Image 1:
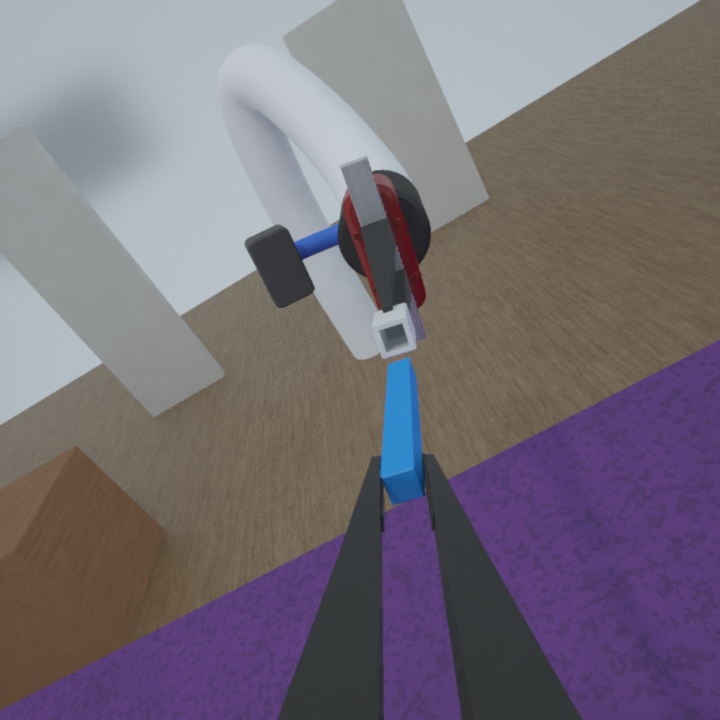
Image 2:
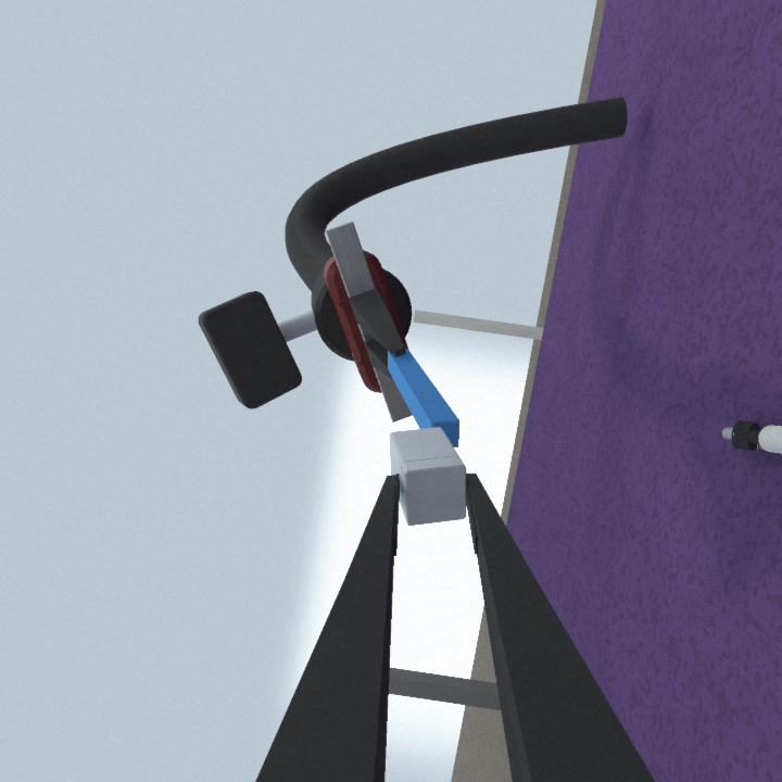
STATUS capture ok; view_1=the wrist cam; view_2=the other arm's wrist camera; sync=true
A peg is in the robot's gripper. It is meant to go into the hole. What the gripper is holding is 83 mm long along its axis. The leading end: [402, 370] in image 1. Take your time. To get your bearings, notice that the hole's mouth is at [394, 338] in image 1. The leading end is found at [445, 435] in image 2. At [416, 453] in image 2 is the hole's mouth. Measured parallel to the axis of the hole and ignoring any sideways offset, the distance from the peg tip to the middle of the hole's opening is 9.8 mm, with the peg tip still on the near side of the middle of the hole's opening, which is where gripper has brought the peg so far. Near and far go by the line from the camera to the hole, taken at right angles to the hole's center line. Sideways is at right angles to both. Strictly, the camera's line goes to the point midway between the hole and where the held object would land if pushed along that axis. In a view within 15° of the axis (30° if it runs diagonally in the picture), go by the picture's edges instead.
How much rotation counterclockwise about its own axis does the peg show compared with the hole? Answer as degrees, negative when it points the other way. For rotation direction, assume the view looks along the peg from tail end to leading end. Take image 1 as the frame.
2

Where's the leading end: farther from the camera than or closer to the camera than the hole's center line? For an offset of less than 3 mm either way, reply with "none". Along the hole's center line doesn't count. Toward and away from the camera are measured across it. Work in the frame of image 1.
farther

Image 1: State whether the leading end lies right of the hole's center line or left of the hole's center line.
right

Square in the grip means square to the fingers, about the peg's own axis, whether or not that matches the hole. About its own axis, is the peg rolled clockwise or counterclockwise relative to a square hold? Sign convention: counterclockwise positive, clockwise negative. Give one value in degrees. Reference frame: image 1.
17
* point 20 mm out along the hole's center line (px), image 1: [393, 353]
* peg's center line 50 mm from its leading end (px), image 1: [402, 426]
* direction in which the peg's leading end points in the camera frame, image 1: [0.07, -0.32, 0.94]
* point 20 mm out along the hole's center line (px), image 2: [403, 426]
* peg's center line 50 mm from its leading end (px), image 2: [412, 382]
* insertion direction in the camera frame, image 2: [0.15, 0.32, -0.93]
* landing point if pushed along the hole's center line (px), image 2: [454, 449]
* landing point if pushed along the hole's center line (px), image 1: [402, 362]

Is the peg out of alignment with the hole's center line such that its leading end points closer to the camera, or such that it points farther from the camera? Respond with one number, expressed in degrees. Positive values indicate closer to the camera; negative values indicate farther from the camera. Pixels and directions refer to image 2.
0
